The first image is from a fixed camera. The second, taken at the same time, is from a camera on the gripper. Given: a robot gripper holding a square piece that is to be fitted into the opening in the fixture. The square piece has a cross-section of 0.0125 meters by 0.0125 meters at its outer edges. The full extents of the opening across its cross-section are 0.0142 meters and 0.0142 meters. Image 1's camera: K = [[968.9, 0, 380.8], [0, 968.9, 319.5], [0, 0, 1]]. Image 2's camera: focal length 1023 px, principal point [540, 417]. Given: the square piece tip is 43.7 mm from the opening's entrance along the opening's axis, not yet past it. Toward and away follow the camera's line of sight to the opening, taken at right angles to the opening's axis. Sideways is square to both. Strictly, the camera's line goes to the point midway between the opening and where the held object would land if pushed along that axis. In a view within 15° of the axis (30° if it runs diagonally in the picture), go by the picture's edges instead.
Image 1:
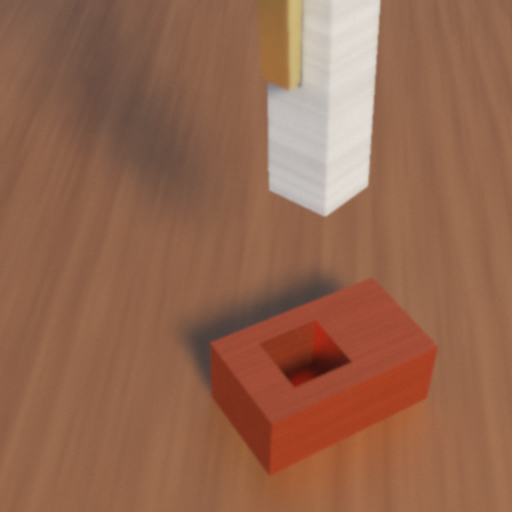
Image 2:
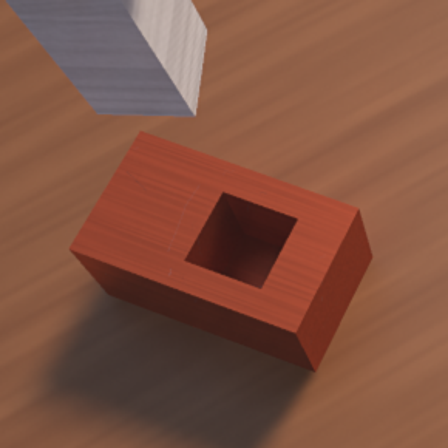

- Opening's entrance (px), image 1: [305, 352]
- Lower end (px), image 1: [318, 187]
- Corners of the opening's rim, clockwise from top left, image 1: [258, 343], [315, 319], [352, 362], [294, 388]
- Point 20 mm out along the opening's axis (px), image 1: [311, 283]
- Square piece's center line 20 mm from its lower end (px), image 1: [321, 85]
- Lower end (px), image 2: [153, 71]
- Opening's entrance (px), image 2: [241, 239]
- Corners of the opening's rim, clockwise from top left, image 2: [222, 191], [298, 218], [261, 289], [183, 260]
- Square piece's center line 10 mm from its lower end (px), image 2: [120, 22]
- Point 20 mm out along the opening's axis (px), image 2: [207, 173]
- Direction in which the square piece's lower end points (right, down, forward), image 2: [0.02, 0.25, 0.97]
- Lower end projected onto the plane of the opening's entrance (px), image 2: [241, 240]
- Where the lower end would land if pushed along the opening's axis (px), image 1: [305, 352]
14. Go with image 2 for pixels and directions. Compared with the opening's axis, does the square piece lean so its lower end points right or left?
Right
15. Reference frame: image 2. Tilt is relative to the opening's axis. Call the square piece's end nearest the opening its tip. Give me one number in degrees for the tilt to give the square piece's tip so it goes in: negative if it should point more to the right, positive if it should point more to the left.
+4°
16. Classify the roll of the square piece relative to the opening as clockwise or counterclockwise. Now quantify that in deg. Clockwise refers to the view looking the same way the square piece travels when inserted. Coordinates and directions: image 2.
Counterclockwise, 19°
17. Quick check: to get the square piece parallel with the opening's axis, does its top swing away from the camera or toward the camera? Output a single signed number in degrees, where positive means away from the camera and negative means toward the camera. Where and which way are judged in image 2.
3
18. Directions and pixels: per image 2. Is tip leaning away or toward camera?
away
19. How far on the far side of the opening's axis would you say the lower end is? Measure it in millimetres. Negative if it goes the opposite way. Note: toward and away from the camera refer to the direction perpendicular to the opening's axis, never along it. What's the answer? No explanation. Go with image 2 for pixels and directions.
-0.1
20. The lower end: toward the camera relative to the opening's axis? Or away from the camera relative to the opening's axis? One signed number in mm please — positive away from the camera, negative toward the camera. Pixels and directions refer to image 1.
0.1
